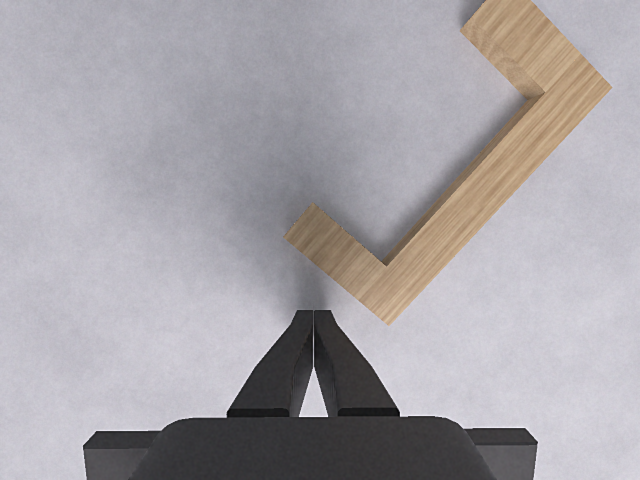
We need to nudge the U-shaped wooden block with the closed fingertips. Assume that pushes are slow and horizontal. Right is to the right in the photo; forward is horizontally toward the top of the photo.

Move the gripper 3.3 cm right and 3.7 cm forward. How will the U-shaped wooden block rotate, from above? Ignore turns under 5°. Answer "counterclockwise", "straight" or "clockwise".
straight

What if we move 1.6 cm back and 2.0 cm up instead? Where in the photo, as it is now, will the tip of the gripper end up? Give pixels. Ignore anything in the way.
(313, 380)
